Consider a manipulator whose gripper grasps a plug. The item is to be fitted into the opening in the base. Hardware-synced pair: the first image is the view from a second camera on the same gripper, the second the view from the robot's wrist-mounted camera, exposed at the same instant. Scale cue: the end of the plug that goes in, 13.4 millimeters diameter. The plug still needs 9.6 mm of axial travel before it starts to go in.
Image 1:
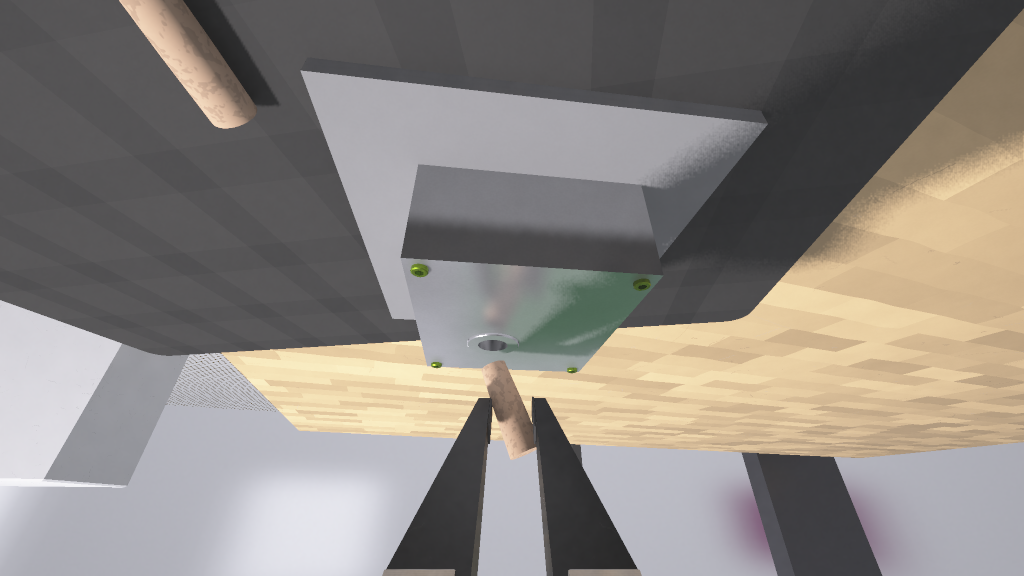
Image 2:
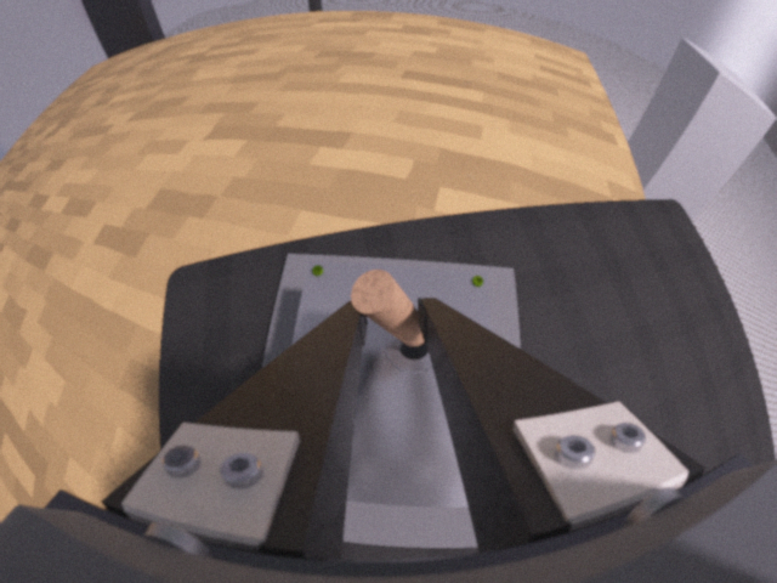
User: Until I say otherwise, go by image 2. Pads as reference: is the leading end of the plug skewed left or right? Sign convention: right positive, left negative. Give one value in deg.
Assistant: 22

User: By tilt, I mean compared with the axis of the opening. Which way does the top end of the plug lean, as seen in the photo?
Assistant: Left

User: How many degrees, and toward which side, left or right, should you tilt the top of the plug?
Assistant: 21 degrees, right

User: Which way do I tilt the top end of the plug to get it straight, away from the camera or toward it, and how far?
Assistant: Away from the camera, 6 degrees

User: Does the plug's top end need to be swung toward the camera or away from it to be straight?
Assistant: The top end needs to be swung away from the camera.

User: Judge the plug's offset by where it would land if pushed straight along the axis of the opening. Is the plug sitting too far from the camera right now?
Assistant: Yes

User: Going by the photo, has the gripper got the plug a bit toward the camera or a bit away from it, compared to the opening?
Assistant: A bit away from the camera, 2 mm.
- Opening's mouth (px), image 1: [492, 345]
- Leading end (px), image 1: [493, 366]
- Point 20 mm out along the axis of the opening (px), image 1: [491, 387]
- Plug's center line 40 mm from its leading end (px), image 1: [525, 452]
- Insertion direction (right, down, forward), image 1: [0.00, -0.86, 0.51]
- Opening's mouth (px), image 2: [414, 344]
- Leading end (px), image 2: [414, 331]
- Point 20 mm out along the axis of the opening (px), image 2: [417, 327]
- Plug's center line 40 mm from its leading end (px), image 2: [372, 291]
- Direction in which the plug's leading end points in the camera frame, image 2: [0.38, 0.38, 0.84]
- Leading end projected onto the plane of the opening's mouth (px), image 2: [413, 339]
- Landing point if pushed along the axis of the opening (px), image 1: [493, 347]

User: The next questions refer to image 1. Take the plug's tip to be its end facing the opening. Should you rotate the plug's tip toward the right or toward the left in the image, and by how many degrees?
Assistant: Toward the right, 22°
